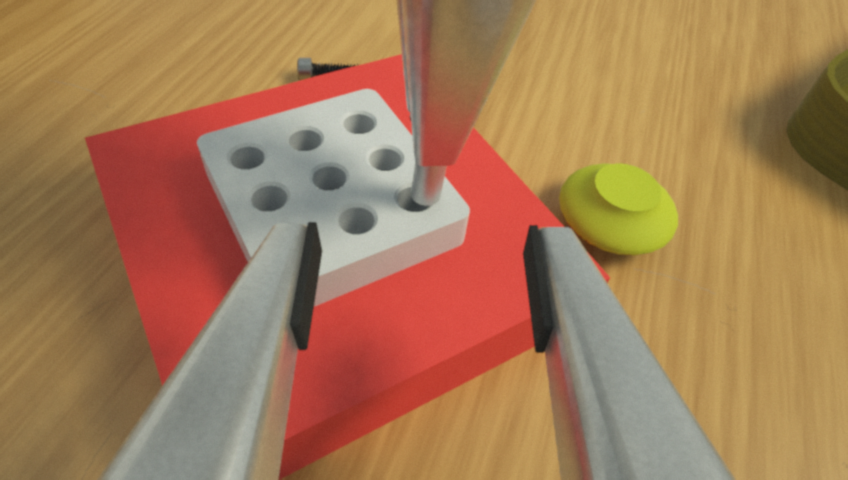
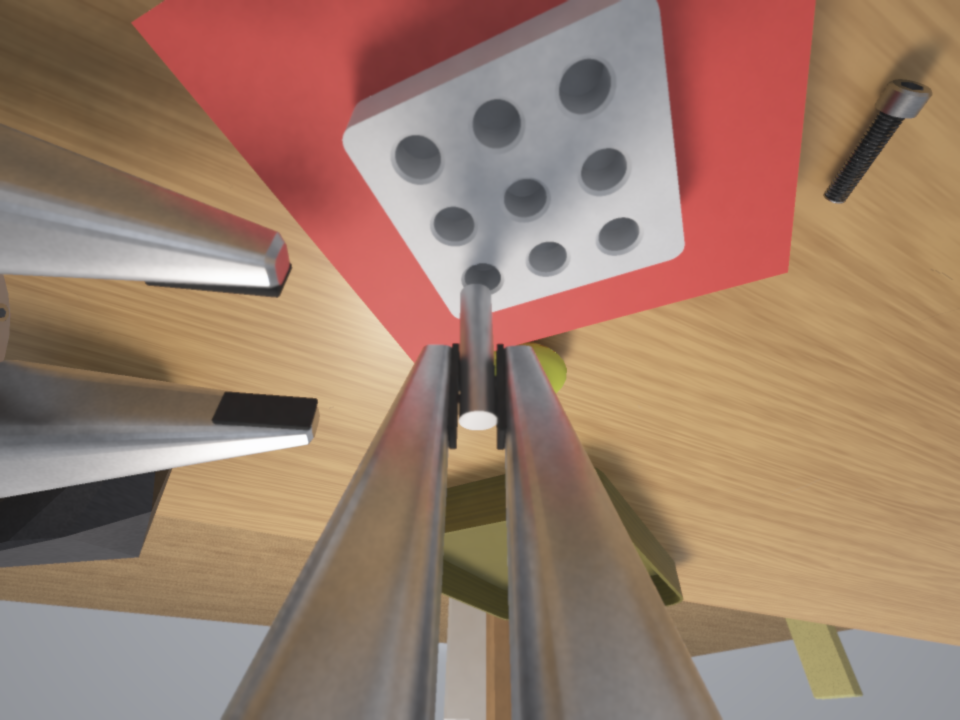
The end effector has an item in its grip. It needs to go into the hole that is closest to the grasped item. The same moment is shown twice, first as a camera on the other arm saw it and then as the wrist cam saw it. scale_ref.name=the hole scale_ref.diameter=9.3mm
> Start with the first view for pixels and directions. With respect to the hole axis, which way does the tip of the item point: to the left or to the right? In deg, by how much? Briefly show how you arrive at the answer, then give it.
Tip at (425,194)
10 mm back along its center line: (430,166)
If it were straight, that would be at (428,166)
The difference has a component of 2.0 px to the right
At about 4.02 px/mm, that's 2.0 / 4.02 = 0.5 mm
Its rear end leans asin(0.5 / 10) = 3° that way, so its tip points to the left
=> left, 3°

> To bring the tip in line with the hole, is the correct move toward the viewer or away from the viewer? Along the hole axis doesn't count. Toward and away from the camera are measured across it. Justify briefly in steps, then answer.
The first view: tip at (425,194), hole at (414,197)
The second view: tip at (475,295), hole at (482,280)
Let g be the gap along the axis, d the offset away from the first view's camera, and s the offset to the right in the first view
s ≈ 2.9 mm
In the first view it looks 0.9 mm out along the axis: 0.69 g + 0.73 d - 0.01 s = 0.9
In the second view it looks -1.8 mm across the axis (right is positive): 0.98 d - 0.18 s = -1.8
Solving: g = 2.7 mm, d = -1.3 mm
=> away

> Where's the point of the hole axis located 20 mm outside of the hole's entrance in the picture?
(419,139)

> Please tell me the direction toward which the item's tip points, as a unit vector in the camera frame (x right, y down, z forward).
[-0.12, 0.65, 0.75]

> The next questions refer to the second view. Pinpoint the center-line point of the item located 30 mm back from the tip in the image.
(477,396)

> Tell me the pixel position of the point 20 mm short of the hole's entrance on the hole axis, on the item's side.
(482,339)

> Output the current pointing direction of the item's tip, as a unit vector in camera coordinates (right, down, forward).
[-0.02, -0.80, 0.59]

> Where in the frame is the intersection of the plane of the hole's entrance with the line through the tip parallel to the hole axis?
(475,287)

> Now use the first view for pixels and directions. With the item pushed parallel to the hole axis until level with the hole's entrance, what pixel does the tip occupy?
(424,201)

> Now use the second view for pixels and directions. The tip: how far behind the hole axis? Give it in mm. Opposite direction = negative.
2.6

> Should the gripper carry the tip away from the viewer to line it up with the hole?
no

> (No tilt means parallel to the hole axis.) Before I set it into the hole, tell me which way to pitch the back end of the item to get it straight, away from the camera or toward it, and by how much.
Toward the camera by 3°

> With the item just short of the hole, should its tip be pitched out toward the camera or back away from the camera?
Back away from the camera
